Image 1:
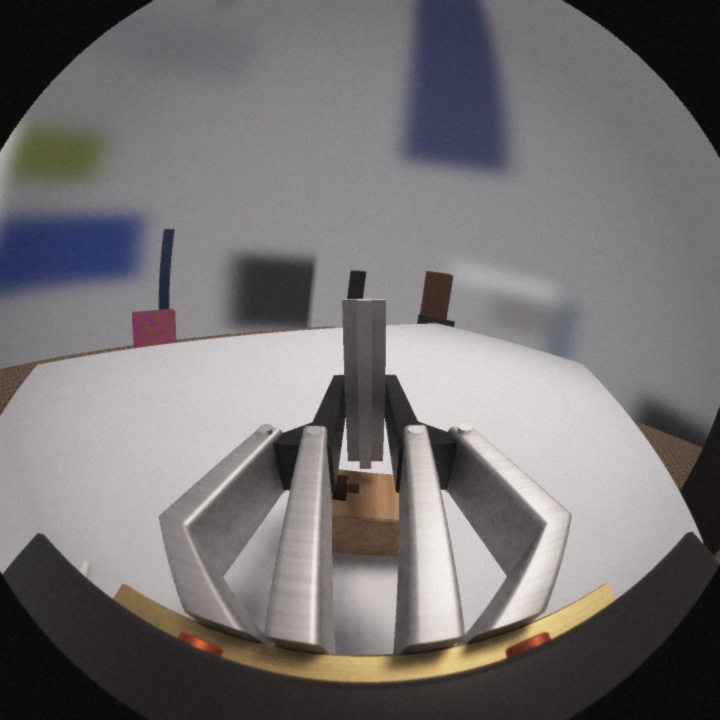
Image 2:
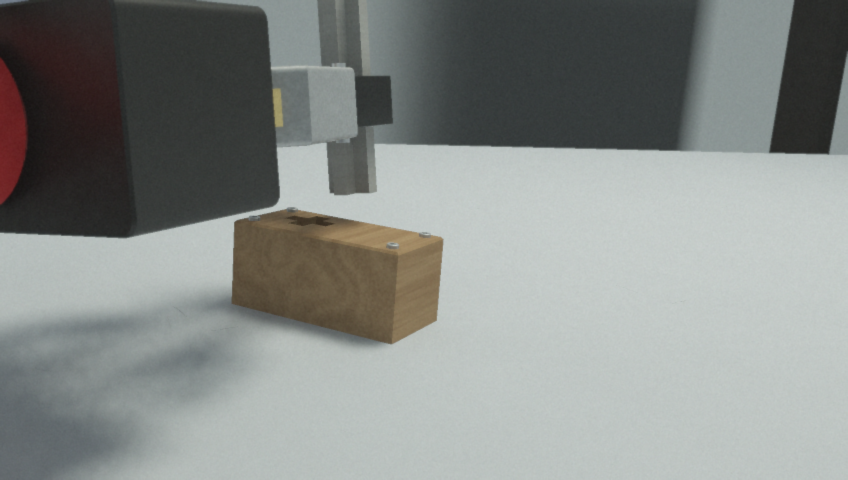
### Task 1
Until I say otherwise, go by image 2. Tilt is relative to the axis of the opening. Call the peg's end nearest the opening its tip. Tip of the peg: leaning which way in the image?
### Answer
Right
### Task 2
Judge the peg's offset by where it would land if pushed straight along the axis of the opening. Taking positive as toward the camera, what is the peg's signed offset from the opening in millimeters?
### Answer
-5 mm
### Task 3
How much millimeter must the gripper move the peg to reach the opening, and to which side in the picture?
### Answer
17 mm to the left
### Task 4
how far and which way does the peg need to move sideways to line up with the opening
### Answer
17 mm left
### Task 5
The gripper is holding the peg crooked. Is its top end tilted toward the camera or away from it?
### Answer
away
